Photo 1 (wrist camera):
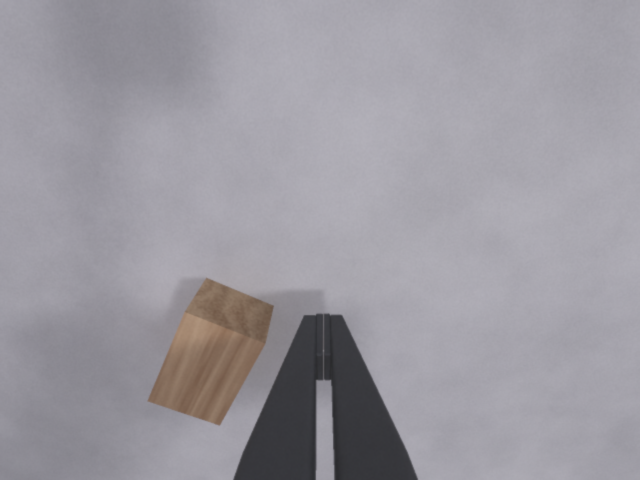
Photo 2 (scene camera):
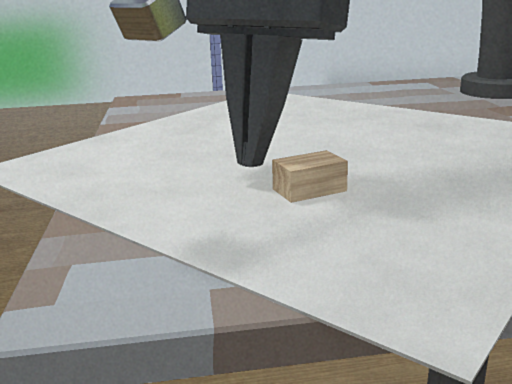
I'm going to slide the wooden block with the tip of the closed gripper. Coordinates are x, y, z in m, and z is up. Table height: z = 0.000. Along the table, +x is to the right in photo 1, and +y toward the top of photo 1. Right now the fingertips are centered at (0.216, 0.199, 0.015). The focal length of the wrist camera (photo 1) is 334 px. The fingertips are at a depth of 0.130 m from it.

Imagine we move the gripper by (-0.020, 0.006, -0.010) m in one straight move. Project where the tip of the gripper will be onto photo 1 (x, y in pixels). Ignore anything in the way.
(273, 298)

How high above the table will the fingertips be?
0.005 m

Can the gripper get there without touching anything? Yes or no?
No

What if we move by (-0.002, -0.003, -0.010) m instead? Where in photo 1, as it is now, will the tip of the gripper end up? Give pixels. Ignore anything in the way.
(317, 316)

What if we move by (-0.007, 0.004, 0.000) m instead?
(306, 317)

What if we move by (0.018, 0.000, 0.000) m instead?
(369, 325)

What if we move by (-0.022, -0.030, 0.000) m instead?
(270, 384)

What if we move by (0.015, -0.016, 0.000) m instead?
(360, 357)
